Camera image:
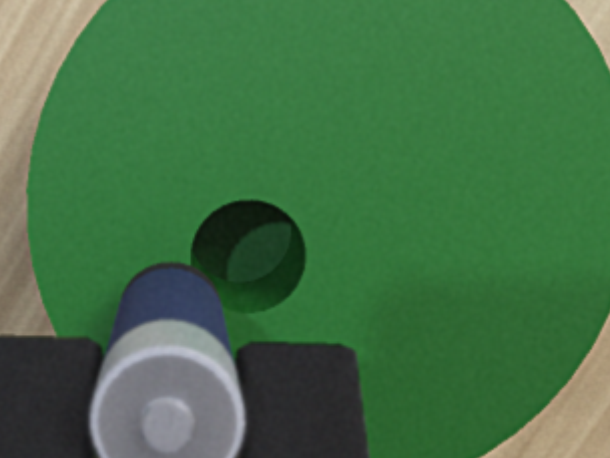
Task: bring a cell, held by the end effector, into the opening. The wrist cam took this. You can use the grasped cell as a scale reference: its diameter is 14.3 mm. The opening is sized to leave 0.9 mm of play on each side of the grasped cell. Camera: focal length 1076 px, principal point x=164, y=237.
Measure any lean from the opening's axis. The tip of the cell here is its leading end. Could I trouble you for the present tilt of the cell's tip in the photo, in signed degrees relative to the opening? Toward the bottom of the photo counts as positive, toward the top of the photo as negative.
+2°
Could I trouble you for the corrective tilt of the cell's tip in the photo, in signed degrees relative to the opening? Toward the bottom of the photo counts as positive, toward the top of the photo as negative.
-2°
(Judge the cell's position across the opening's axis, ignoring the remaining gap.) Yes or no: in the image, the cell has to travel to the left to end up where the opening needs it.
No
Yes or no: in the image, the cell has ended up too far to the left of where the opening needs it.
Yes
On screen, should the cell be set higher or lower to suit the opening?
higher
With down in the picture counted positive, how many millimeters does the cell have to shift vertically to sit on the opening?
-7.5 mm
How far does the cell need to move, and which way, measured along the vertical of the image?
7.5 mm toward the top
